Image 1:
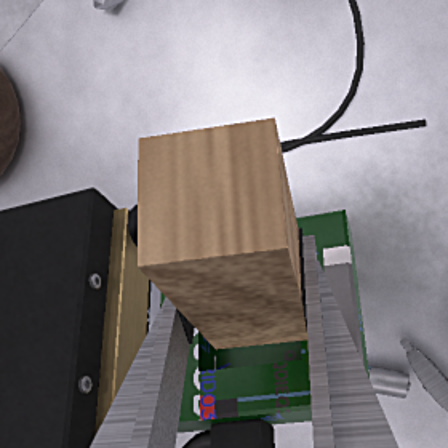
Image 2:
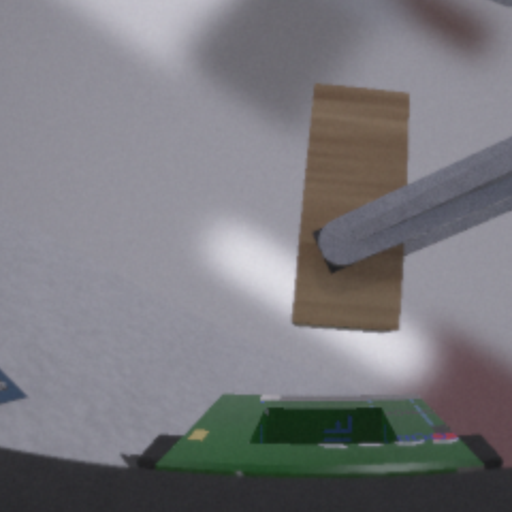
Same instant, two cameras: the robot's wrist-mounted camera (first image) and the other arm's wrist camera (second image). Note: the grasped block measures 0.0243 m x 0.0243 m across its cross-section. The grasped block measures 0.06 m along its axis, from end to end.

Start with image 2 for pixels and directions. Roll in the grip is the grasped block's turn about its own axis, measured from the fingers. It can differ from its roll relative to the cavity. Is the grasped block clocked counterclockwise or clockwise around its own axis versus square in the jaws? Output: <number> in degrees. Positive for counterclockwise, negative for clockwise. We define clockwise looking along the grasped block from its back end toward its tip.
0.9

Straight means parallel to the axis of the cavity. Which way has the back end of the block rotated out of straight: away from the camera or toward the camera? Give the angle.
Away from the camera, 6.9°

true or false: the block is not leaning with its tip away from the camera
true

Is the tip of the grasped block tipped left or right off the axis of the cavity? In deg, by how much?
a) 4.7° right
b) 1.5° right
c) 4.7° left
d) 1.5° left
c

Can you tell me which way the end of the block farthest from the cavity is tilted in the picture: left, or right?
Right

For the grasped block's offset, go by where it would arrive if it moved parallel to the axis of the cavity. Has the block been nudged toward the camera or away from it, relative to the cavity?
Away from it

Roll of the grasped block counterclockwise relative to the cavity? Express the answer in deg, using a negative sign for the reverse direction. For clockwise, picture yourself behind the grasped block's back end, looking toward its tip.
0.9

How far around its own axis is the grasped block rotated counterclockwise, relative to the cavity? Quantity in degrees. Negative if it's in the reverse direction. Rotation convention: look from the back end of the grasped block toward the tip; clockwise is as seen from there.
0.9

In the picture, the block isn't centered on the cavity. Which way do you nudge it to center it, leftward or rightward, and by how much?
Leftward, 4.2 mm
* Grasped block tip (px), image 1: [260, 298]
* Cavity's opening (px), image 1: [247, 315]
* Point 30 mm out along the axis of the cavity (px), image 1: [213, 274]
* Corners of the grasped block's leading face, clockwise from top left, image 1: [212, 260], [302, 249], [312, 339], [215, 349]
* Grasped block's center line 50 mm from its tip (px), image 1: [220, 214]
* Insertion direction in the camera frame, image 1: [0.28, 0.43, 0.86]
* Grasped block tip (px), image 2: [341, 328]
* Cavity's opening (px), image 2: [324, 424]
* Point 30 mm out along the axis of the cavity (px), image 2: [324, 295]
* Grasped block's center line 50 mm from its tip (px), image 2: [355, 140]
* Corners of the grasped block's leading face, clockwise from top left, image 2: [290, 322], [399, 331], [383, 333], [294, 326]
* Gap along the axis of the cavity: 21.5 mm
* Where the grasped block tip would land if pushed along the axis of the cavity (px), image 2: [341, 413]
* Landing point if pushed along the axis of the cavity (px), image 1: [279, 325]
